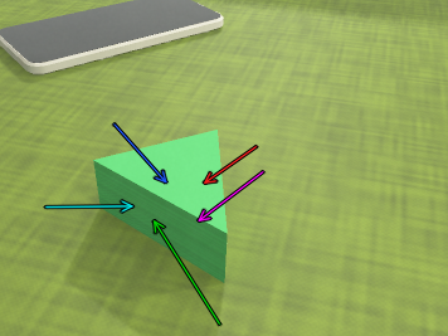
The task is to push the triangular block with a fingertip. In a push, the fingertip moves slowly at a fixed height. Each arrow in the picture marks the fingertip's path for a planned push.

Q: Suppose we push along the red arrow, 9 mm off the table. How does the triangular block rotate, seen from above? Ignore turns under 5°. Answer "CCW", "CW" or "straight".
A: CCW
